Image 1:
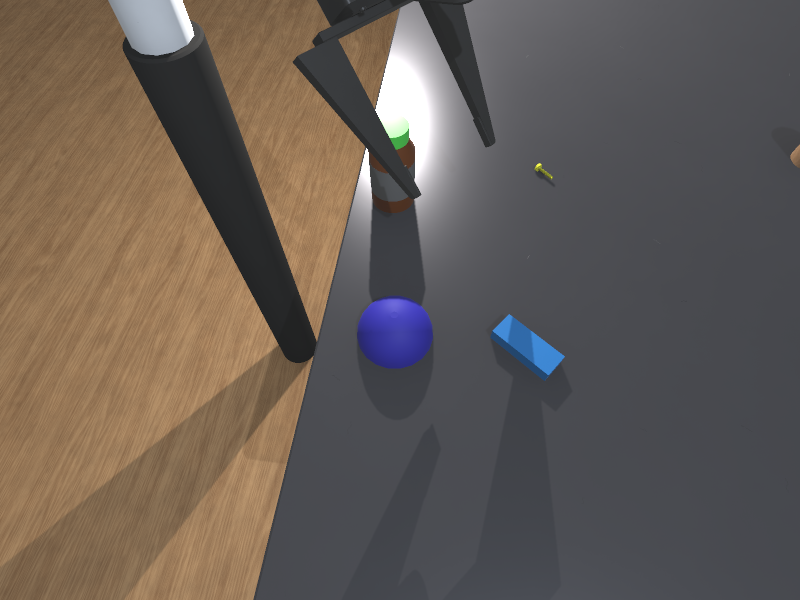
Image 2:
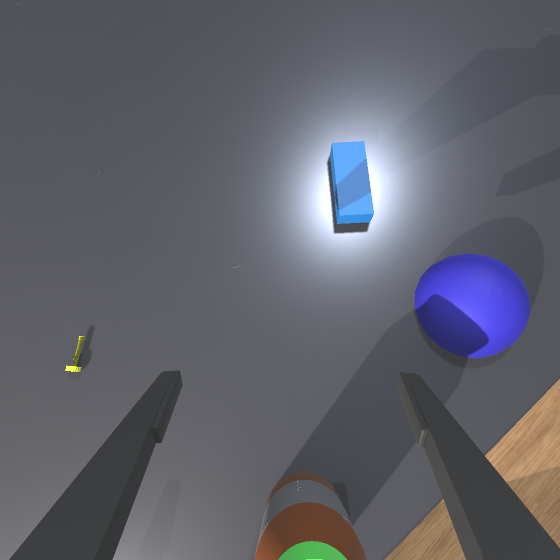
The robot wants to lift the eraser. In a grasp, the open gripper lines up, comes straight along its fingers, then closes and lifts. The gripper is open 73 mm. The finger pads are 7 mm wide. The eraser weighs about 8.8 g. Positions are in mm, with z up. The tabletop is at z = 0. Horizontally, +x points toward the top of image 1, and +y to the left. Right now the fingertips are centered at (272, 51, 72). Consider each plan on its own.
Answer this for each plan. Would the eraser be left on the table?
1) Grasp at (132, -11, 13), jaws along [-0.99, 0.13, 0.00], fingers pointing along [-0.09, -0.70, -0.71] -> Yes
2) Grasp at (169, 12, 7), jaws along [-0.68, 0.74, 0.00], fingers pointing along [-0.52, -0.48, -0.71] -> No
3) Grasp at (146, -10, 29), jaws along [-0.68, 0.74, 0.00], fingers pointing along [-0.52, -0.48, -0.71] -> Yes
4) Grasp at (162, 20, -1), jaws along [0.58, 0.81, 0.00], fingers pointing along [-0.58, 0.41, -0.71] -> Yes
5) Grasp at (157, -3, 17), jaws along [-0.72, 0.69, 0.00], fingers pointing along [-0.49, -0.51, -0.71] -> Yes
